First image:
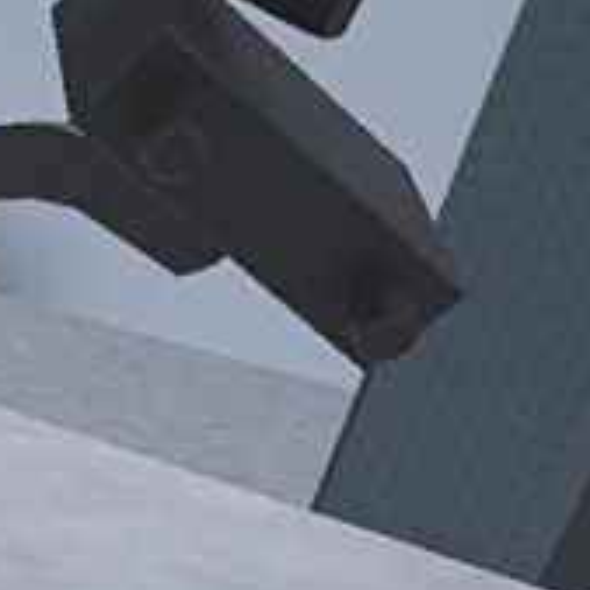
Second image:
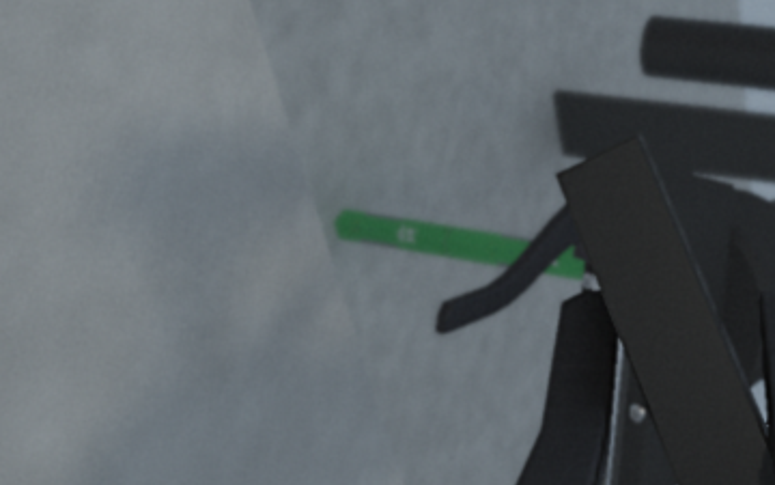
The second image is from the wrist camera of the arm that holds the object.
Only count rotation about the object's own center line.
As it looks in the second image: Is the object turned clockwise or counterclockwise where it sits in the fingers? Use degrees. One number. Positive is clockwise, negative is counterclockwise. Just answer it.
-25.0
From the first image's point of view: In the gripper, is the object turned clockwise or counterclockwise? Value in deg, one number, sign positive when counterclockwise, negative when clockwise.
-25.0
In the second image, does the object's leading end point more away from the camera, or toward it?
Away
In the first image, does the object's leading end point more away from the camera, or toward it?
Toward
